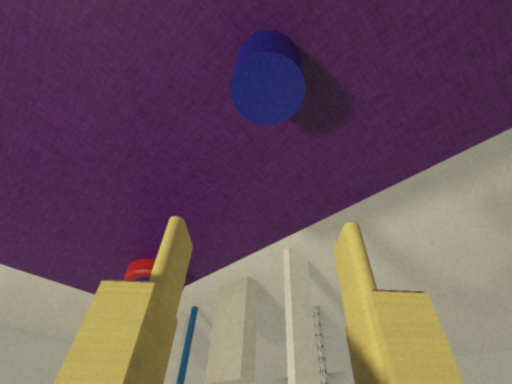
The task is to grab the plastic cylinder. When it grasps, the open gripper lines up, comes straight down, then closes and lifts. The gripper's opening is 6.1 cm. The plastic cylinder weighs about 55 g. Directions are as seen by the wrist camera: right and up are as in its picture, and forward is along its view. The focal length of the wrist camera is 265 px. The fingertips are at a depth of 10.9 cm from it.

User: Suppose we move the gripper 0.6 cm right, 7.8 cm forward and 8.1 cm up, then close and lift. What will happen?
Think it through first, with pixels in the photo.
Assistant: Open fingertips: (224, 101) and (311, 102)
Their height above the table: 1.6 cm
Way in: clear.
The fingers overlap it by 2.4 cm from their tips.
Width at the pads: 4.1 cm
Once gripped, the pads press on it about 15° from head-on.
Weight: about 55 g
Center of mass: (267, 78), 1.6 cm horizontally from the middle of where it's gripped
The pads can hold that.
Answer: It's held firmly, and lifts cleanly.
